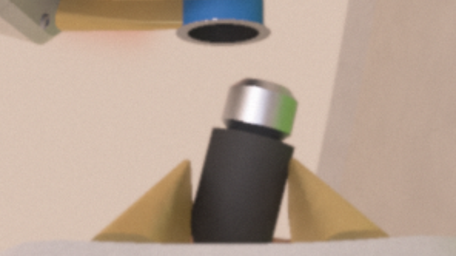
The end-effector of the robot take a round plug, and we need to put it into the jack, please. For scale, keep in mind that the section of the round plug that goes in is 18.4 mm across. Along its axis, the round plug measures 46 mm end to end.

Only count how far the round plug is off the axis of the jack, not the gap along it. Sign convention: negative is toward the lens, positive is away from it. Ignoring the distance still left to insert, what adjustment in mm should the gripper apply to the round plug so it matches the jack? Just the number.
-3.4
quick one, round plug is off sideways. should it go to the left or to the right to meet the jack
to the left
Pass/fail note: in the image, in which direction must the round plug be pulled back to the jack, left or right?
Left
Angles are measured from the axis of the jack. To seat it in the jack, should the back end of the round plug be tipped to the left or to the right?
right
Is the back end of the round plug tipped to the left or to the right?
left
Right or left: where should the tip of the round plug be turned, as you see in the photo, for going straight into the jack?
left
